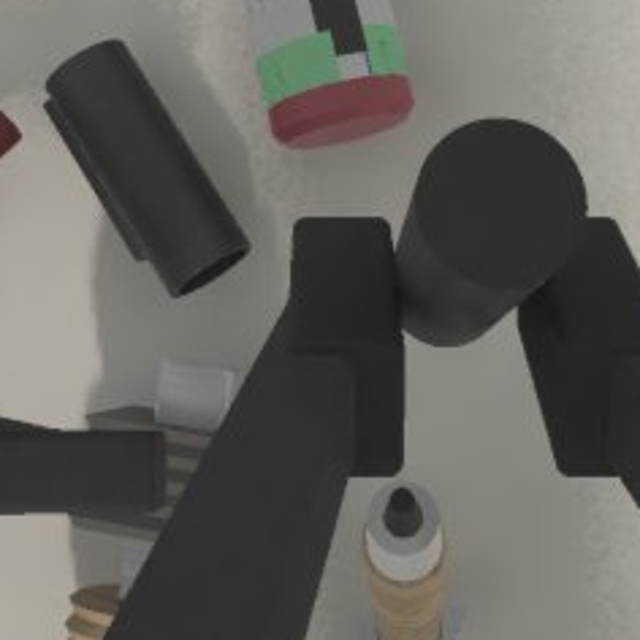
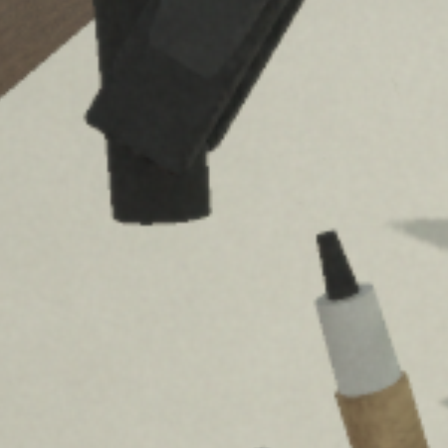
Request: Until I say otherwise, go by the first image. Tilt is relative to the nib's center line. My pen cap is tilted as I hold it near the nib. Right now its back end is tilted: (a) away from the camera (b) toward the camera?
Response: b

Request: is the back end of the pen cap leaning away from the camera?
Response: no

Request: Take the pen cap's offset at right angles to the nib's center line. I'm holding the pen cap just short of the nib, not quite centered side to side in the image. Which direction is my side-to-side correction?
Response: Leftward.

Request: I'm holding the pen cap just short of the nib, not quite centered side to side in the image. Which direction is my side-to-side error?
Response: Rightward.

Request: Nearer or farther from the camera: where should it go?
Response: nearer

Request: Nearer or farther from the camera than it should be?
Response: farther

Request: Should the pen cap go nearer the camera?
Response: Yes

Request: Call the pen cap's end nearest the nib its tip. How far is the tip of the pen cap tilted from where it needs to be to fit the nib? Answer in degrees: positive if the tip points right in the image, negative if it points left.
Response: -4°

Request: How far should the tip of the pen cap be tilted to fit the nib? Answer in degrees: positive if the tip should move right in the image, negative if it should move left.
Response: +4°
